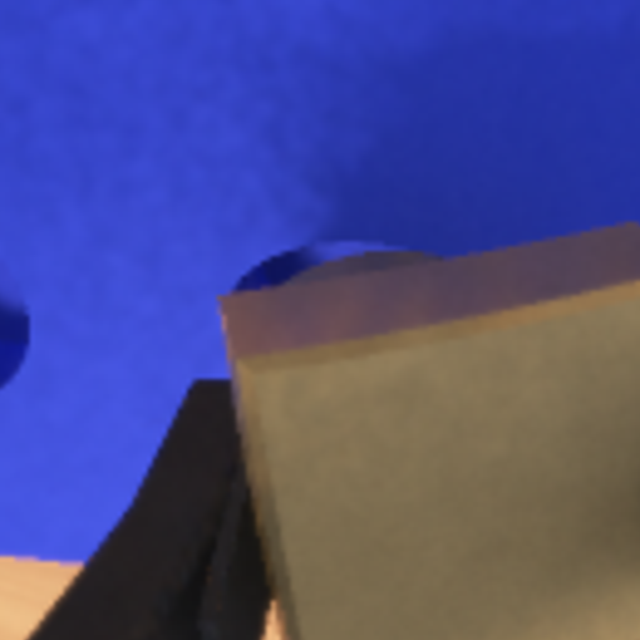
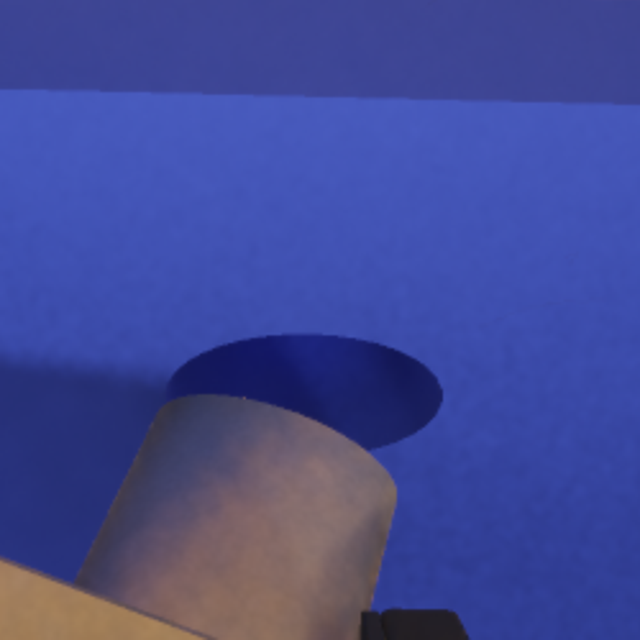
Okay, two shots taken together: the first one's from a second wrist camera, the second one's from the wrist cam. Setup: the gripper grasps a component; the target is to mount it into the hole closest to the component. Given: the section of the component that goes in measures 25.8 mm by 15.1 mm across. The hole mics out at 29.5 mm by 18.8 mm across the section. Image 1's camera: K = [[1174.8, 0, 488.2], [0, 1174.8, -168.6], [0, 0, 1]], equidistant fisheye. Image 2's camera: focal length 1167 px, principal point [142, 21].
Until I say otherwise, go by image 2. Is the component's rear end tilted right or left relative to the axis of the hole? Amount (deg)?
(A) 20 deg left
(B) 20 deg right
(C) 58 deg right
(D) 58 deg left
A
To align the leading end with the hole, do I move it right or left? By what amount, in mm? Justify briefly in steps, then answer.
Leading end at [272, 458], hole at [303, 397]
Gap along the axis ≈ 5.8 mm
Pushed straight in, it lands at [268, 413]
Its miss has a component of 36.7 px left
Scale that way ≈ 9.39 px/mm
Offset = 36.7 / 9.39 = 3.9 mm
Answer: right, 3.9 mm
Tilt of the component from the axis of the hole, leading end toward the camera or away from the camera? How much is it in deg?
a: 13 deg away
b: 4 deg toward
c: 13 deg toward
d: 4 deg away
d
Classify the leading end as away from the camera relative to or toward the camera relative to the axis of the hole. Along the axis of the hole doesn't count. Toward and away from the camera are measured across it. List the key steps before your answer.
Image 2: leading end at [272, 458], hole at [303, 397]
Image 1: leading end at [369, 314], hole at [348, 315]
Let g be the gap along the axis, d the offset away from image 2's camera, and s the offset to the right in image 2
s ≈ -3.9 mm
In image 2 it looks 5.6 mm out along the axis: 0.75 g + 0.66 d + 0.01 s = 5.6
In image 1 it looks -1.0 mm out along the axis: 0.42 g - 0.76 d + 0.5 s = -1.0
Solving: g = 5.8 mm, d = 2.0 mm
Answer: away
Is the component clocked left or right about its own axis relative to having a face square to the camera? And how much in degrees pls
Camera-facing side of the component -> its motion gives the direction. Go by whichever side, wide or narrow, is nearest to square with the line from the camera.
left, 9 deg
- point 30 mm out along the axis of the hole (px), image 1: [303, 436]
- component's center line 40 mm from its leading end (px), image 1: [481, 487]
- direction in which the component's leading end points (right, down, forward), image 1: [-0.32, 0.01, 0.95]
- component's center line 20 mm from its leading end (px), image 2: [210, 628]
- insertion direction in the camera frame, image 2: [0.02, -0.51, 0.86]
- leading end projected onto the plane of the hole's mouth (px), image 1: [376, 294]
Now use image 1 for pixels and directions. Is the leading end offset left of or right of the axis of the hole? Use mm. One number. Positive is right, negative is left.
2.2
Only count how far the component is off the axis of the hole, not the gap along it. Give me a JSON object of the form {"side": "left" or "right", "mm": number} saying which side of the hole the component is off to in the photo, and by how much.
{"side": "right", "mm": 2.2}
